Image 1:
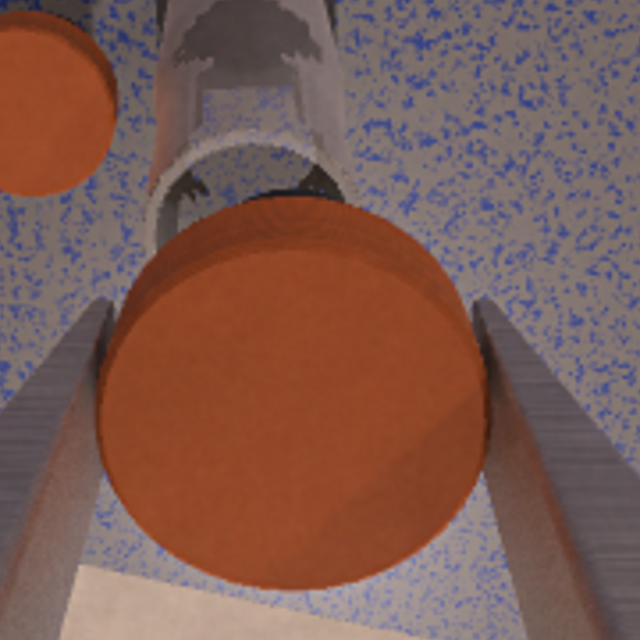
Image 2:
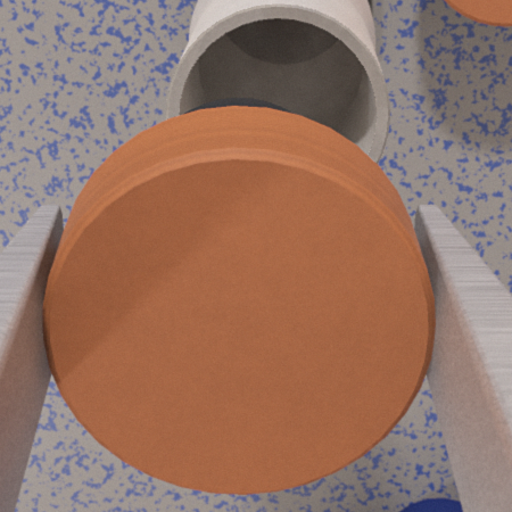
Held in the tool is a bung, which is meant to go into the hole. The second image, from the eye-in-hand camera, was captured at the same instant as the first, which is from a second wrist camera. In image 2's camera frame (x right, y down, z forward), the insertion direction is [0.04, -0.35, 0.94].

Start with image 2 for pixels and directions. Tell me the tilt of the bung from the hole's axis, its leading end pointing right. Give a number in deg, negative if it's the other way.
-2

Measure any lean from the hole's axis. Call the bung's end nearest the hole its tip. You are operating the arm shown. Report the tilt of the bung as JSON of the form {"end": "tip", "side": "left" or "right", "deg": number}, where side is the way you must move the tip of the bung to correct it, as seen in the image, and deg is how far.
{"end": "tip", "side": "right", "deg": 2}

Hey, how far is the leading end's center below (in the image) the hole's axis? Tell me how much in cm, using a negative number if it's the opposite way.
0.5

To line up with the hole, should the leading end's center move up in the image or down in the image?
Up

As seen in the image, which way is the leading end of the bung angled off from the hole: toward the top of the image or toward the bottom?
top
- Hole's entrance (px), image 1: [254, 238]
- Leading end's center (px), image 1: [293, 283]
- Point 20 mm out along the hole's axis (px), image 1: [256, 292]
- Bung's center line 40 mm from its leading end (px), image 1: [293, 406]
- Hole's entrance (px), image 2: [277, 118]
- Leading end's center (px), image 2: [239, 191]
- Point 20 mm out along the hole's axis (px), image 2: [276, 147]
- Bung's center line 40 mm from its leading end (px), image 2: [239, 312]
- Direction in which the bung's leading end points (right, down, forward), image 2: [0.00, -0.43, 0.90]
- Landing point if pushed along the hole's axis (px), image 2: [245, 146]
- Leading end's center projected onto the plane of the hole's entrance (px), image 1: [286, 210]
